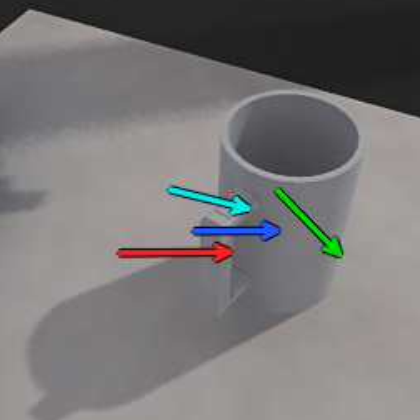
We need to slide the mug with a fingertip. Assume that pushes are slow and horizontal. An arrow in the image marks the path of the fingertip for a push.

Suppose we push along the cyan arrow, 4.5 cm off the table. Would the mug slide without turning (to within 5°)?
Yes
